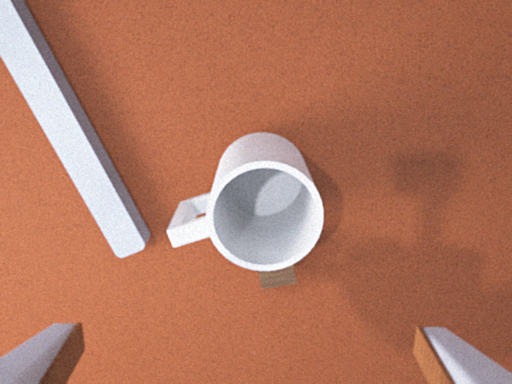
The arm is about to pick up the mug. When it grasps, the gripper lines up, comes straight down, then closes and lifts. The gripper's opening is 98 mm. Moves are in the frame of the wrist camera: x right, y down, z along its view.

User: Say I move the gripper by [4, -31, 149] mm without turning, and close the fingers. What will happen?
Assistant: It's held firmly, and lifts cleanly.
